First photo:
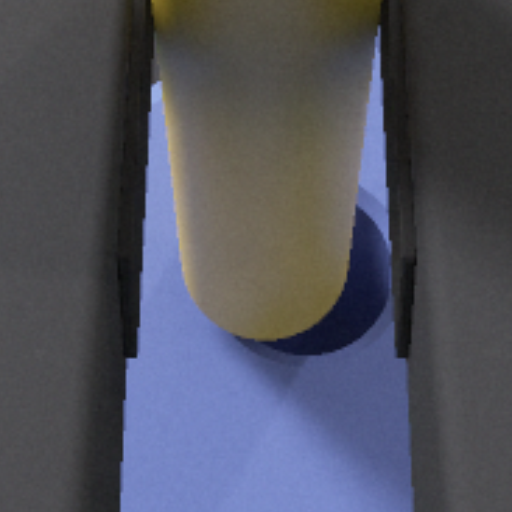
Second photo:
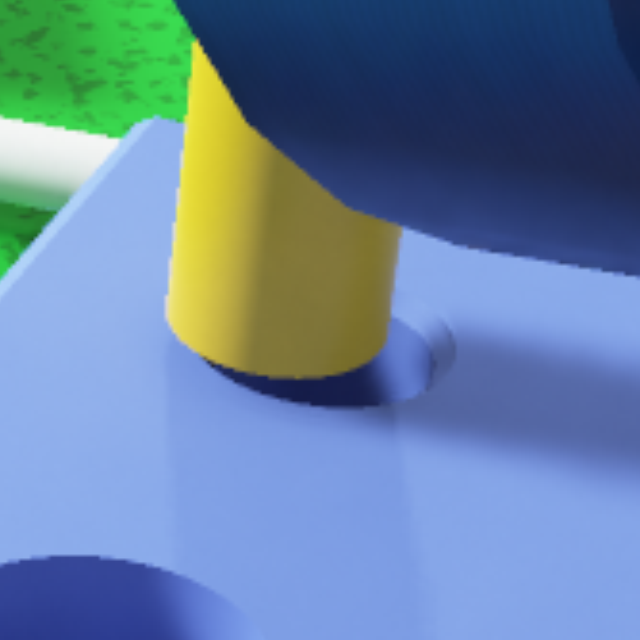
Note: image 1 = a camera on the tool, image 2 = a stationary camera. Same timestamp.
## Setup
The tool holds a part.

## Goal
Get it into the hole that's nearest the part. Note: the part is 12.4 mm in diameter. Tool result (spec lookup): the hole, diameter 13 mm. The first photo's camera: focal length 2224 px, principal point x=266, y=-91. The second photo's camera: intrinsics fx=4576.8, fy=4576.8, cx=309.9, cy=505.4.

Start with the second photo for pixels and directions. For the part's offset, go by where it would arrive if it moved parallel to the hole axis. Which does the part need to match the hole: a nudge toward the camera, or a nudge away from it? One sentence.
It needs a nudge away from the camera.
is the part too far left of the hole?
yes
